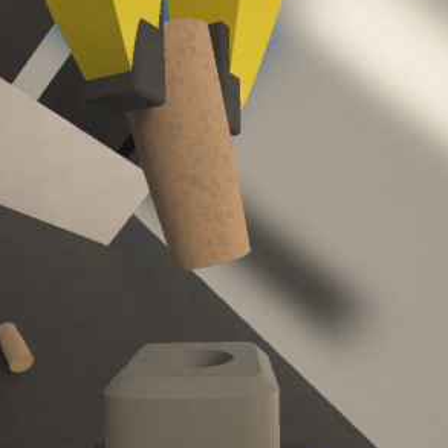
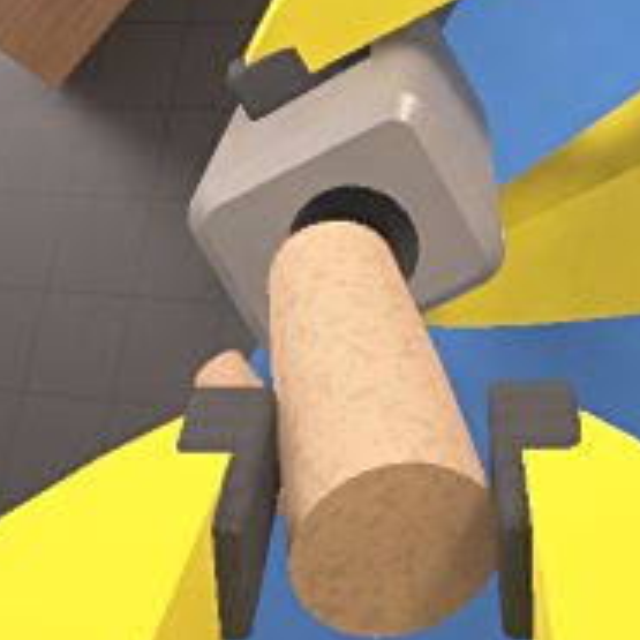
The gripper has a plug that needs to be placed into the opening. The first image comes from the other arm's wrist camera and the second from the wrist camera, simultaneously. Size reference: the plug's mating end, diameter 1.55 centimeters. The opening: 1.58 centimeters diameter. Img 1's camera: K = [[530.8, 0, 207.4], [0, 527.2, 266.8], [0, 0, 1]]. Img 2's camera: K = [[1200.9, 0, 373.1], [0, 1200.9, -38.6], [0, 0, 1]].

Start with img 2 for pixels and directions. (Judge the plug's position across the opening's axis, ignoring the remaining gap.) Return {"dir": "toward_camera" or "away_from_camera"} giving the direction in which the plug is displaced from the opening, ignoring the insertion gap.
{"dir": "toward_camera"}
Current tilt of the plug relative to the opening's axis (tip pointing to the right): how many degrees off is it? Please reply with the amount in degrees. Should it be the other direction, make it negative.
-13
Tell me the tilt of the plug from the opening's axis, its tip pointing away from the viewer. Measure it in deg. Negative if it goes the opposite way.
-5
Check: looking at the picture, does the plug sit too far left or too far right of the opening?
Too far left
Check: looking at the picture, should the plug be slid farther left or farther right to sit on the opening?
Farther right
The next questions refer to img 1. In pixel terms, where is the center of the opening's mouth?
[189, 358]
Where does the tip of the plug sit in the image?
[212, 259]
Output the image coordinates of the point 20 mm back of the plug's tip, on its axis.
[184, 144]
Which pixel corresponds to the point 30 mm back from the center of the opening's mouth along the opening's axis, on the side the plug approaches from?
[184, 187]
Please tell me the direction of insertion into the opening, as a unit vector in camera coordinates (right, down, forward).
[0.02, 1.00, 0.04]
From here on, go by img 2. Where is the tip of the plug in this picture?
[332, 277]
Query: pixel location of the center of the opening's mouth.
[353, 247]
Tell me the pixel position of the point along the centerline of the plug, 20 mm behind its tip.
[362, 403]
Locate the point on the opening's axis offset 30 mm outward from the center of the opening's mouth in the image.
[332, 384]
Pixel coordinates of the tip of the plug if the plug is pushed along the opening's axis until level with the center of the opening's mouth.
[344, 210]
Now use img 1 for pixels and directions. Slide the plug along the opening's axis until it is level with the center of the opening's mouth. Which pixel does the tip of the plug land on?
[214, 359]
